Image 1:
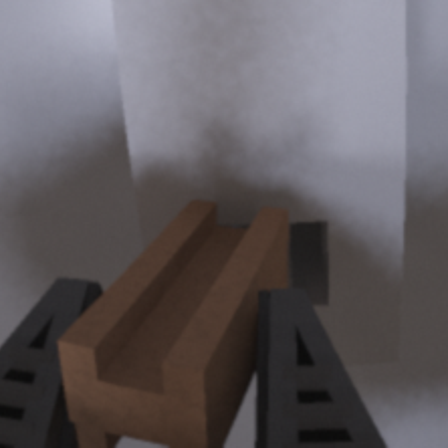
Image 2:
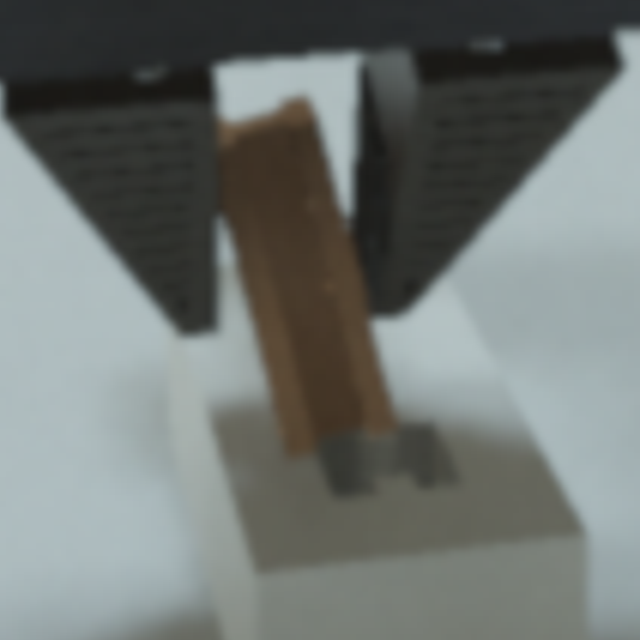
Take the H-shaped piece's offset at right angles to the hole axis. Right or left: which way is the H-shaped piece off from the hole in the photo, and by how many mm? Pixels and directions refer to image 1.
Left, 5.4 mm
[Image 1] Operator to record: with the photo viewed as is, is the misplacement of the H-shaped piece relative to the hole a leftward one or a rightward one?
Leftward
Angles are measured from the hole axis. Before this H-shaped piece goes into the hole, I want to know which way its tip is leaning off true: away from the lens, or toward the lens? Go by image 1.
Away from the lens
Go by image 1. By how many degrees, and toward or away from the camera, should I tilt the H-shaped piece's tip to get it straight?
7 degrees, toward the camera.
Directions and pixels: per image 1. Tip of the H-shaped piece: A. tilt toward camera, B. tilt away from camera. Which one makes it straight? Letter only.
A
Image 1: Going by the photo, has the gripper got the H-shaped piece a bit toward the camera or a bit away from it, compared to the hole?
A bit toward the camera, 4.9 mm.
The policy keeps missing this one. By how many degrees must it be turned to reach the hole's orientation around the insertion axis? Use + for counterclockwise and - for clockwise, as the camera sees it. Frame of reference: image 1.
3°
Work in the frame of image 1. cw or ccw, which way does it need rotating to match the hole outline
ccw
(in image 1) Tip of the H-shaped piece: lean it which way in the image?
Left
